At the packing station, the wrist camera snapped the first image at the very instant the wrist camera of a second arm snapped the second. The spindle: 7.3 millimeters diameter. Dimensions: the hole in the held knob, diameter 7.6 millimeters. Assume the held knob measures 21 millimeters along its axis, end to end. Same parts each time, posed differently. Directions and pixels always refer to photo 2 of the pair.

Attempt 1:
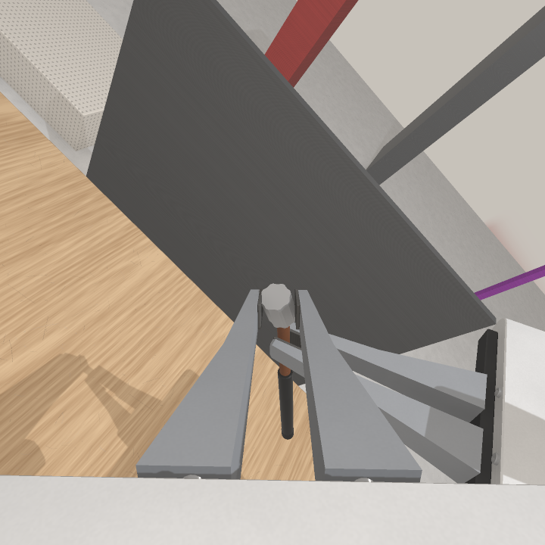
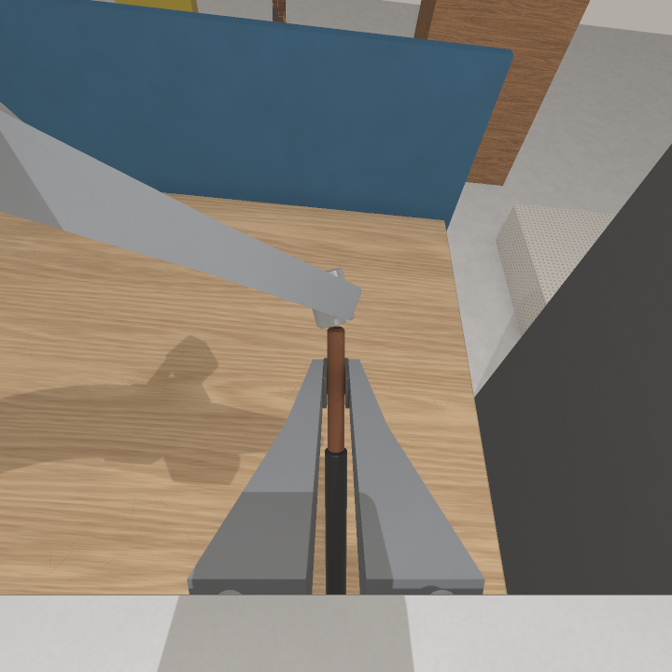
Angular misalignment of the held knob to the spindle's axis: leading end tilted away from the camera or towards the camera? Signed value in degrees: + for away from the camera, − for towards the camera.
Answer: -3
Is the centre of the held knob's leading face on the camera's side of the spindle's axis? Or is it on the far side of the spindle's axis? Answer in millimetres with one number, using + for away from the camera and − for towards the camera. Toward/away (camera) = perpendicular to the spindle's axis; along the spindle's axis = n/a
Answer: 0.0
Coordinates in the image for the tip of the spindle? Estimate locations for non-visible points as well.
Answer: [336, 327]

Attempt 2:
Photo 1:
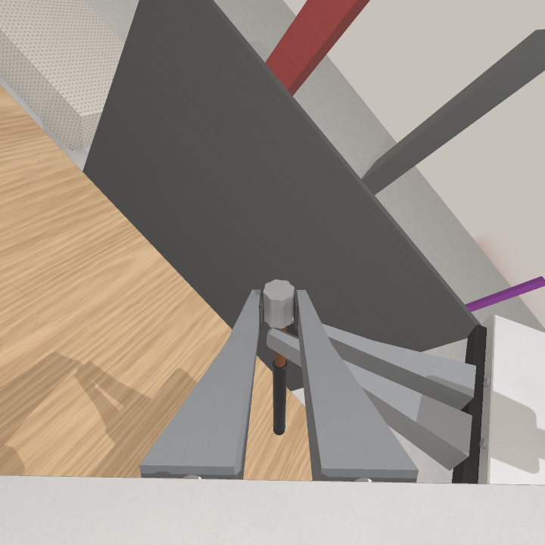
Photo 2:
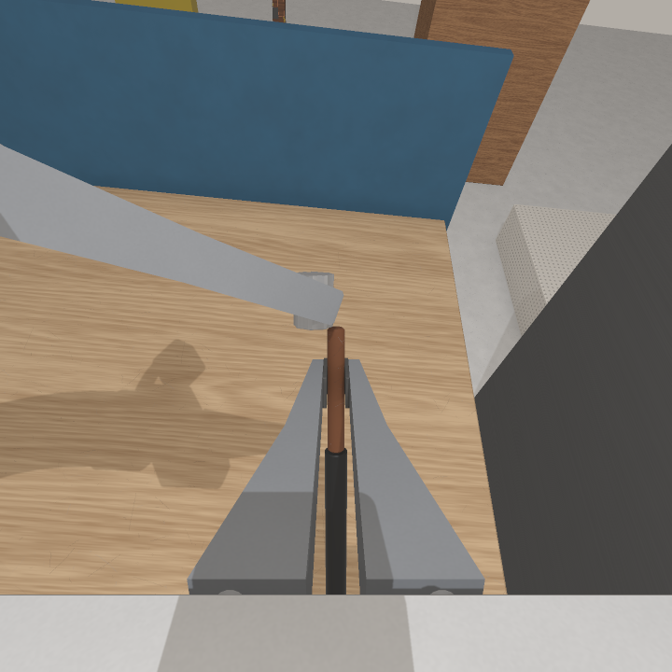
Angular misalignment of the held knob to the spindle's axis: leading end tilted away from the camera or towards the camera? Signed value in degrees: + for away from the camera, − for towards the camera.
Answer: -1
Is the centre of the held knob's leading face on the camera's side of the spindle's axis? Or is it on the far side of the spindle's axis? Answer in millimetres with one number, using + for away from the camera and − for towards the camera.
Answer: -3.0
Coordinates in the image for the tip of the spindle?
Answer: [336, 327]

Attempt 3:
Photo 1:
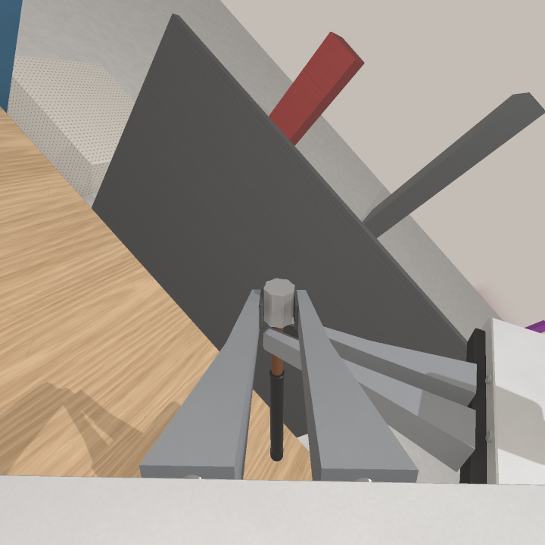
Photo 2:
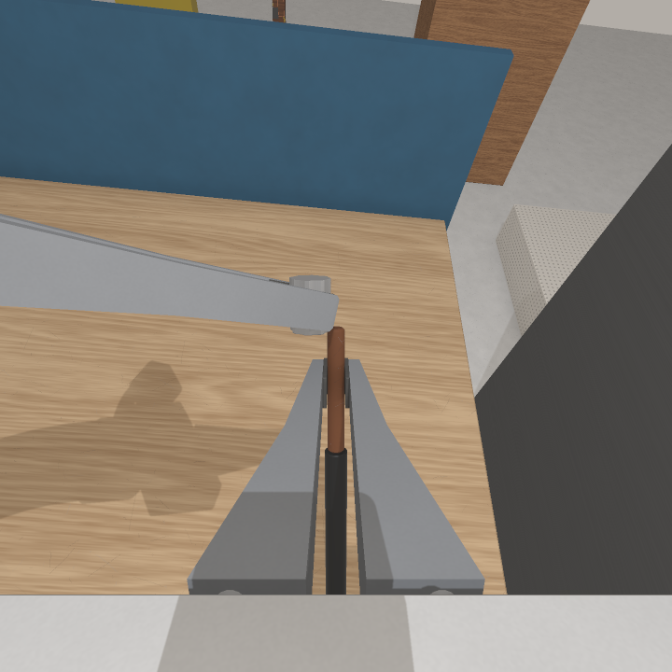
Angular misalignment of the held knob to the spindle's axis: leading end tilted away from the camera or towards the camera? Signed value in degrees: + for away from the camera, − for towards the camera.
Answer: 1
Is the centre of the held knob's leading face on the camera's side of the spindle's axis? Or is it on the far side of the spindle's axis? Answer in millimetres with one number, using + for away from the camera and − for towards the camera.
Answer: -5.5
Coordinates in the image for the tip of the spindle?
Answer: [336, 327]

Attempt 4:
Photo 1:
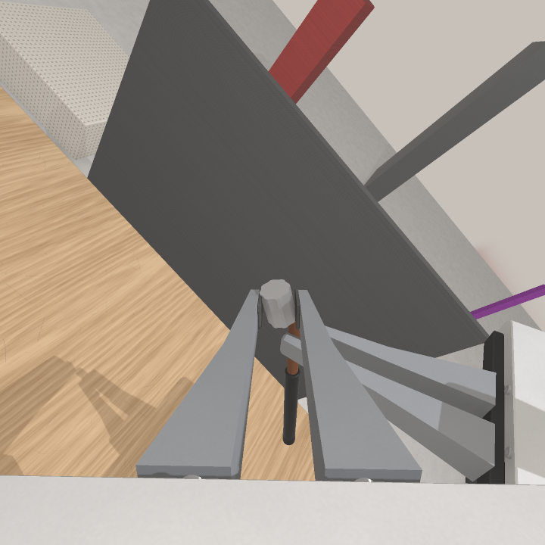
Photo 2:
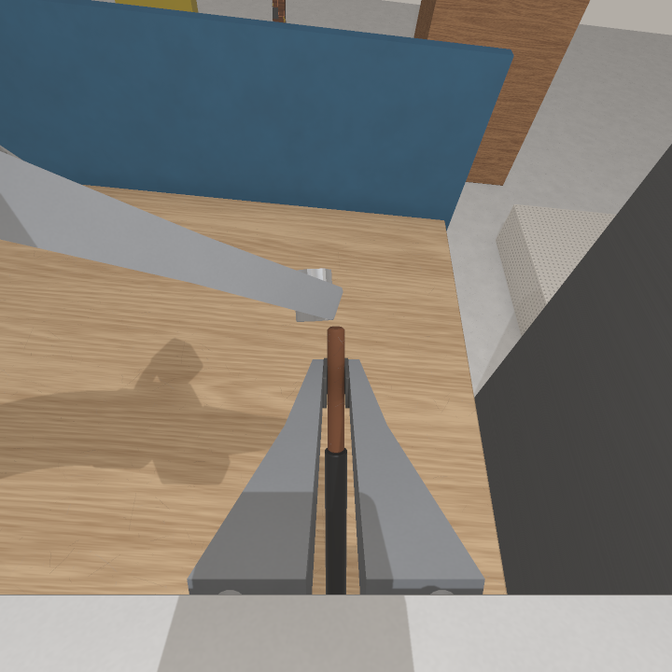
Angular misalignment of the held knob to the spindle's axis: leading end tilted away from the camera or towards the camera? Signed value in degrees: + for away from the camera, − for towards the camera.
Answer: -11
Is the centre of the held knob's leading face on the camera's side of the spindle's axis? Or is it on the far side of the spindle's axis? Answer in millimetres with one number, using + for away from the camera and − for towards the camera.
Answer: 4.0
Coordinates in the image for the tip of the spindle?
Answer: [336, 327]

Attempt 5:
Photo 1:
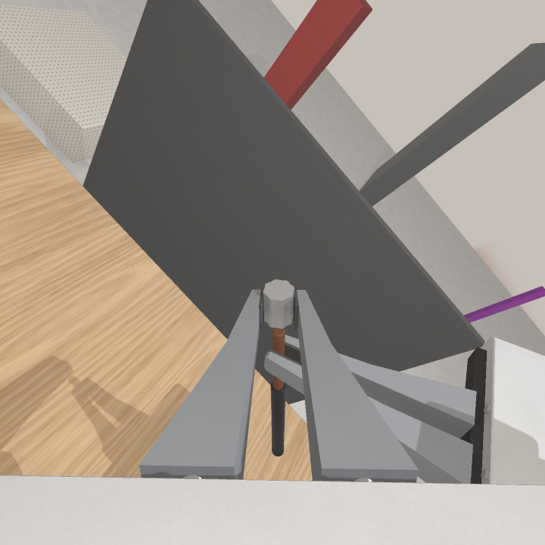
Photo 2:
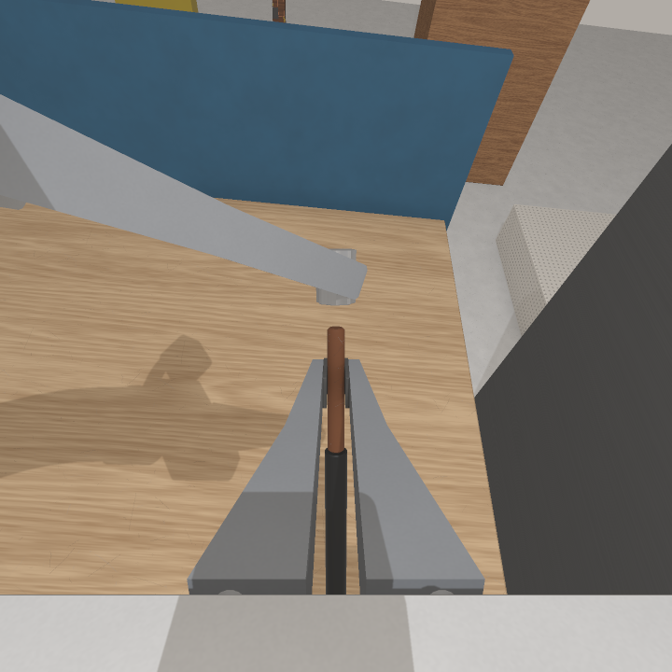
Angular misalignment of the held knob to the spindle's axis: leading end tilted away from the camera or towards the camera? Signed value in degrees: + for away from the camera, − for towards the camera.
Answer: 0
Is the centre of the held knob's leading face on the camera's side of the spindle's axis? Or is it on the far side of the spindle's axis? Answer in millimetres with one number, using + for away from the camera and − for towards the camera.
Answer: 0.0
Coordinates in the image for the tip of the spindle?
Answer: [336, 327]
